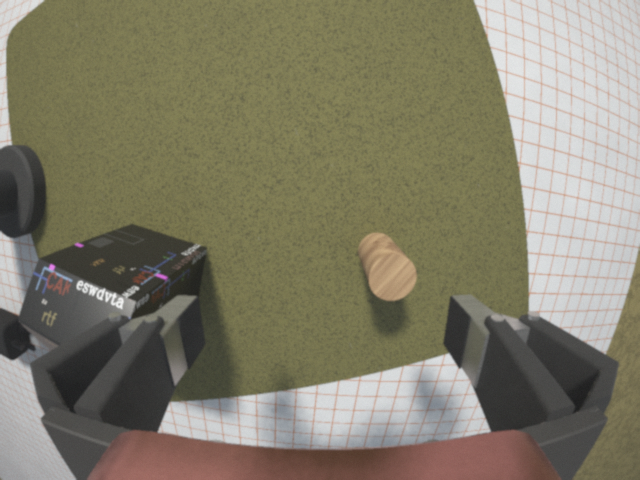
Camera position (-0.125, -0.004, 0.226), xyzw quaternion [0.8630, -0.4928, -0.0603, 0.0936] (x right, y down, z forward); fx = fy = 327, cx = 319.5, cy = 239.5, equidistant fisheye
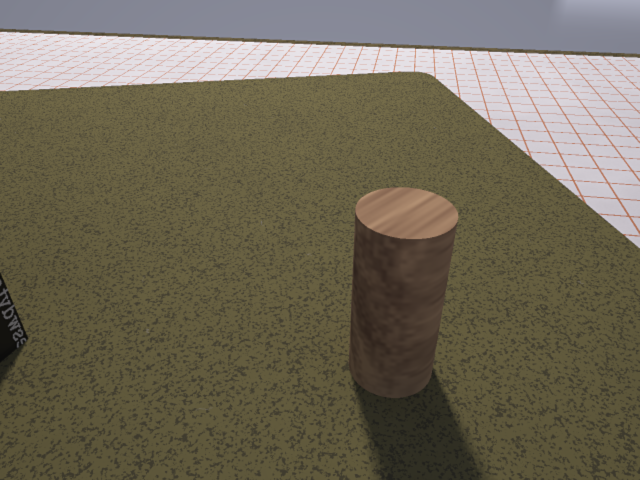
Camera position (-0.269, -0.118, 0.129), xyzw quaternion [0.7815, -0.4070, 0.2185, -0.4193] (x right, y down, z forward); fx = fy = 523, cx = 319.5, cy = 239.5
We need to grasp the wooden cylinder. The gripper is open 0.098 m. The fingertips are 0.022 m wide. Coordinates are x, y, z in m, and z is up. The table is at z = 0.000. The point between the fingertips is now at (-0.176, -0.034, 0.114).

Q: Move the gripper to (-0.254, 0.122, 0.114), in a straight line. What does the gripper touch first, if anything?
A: The carton

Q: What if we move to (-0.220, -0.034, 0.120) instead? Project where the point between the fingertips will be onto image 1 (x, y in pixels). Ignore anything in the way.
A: (270, 407)

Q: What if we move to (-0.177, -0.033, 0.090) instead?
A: (320, 301)

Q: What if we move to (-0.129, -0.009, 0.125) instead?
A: (329, 183)

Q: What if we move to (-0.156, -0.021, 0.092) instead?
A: (320, 250)
